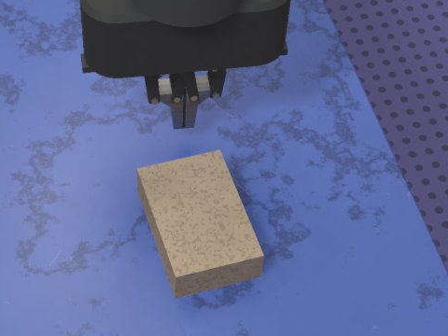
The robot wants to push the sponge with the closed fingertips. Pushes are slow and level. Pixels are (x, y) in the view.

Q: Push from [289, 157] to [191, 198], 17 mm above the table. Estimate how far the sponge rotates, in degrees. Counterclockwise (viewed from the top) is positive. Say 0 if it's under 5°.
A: 28
